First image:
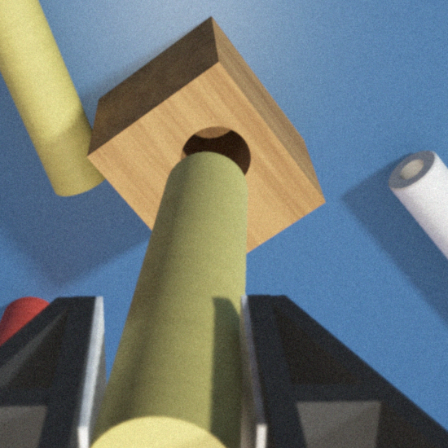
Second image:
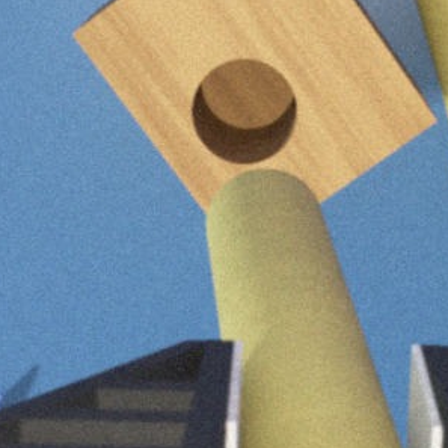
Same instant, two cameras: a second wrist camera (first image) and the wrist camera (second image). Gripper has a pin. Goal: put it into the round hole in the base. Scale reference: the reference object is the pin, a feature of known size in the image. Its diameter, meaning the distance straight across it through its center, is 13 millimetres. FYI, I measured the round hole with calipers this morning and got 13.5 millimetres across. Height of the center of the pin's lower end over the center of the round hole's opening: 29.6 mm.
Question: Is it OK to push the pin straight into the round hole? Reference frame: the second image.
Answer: Not yet. Tilt the pin's rear end 5° left and 6° up in the image, pivoting on its leading end. Move the pin 2.8 mm left and 7.7 mm up in the image. Then guide it straight in.
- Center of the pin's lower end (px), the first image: (206, 191)
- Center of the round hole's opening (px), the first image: (215, 159)
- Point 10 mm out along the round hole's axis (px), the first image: (218, 181)
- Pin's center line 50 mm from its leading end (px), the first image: (181, 352)
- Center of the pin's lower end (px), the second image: (264, 224)
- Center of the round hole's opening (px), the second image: (244, 112)
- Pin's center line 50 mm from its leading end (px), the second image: (312, 425)
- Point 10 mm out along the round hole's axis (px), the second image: (242, 125)
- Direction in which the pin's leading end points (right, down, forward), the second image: [-0.07, -0.40, 0.91]
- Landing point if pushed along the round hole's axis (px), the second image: (266, 171)
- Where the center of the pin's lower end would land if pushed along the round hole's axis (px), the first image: (200, 122)
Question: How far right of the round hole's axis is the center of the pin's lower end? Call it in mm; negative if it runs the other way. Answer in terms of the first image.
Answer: -2.1
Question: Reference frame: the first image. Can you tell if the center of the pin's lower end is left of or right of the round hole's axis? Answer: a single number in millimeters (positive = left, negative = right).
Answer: +2.1
